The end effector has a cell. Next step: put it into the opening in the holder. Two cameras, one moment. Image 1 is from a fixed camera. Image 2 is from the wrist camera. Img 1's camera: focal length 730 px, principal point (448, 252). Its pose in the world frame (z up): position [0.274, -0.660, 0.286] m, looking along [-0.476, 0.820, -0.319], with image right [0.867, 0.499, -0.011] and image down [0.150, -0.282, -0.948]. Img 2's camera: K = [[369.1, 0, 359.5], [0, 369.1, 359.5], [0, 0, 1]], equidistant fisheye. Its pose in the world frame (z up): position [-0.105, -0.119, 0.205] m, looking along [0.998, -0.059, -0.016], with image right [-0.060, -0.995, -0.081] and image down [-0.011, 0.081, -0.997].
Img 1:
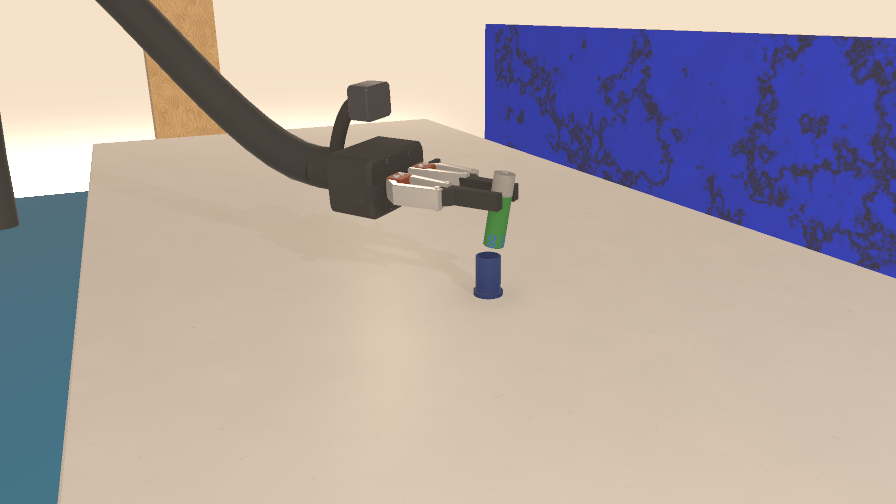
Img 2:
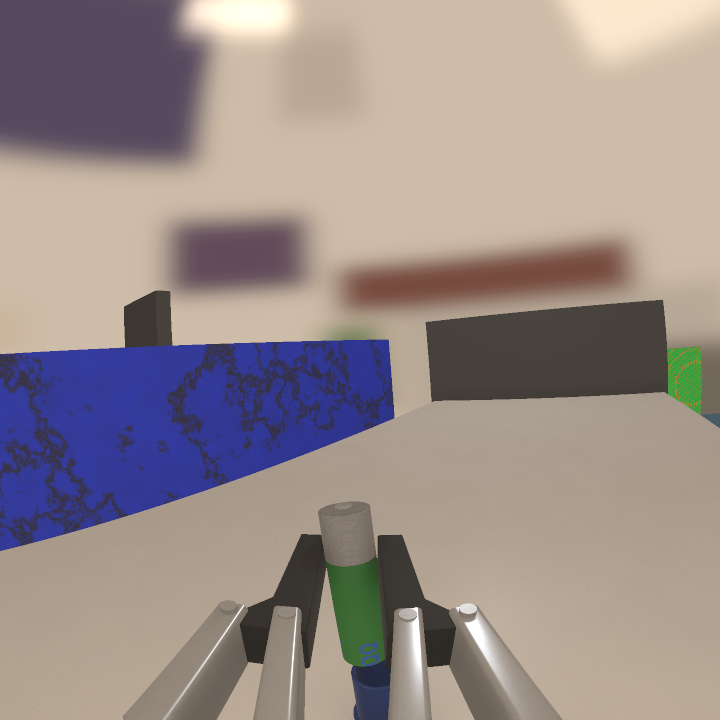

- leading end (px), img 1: (493, 245)
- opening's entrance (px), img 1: (488, 255)
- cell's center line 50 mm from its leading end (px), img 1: (502, 190)
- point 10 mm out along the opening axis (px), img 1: (488, 244)
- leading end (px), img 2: (366, 653)
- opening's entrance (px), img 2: (378, 669)
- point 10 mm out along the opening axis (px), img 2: (377, 654)
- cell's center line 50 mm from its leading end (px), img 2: (349, 546)
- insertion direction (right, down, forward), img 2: [0.08, 1.00, 0.02]
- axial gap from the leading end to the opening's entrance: 8.6 mm
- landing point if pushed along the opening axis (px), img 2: (367, 666)
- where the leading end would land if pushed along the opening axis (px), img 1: (493, 254)
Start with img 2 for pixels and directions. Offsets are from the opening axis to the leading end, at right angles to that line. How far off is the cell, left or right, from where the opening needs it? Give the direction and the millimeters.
4.3 mm left
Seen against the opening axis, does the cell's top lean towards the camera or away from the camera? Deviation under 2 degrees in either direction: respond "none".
away
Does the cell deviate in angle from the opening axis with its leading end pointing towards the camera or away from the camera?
towards
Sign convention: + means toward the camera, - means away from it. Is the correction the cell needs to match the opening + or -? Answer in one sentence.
The correction is +.
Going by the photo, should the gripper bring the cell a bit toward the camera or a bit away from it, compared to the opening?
A bit toward the camera, 2.7 mm.
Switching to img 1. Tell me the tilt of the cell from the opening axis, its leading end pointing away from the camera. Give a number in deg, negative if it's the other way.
2
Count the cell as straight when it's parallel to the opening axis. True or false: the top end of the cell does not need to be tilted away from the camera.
False
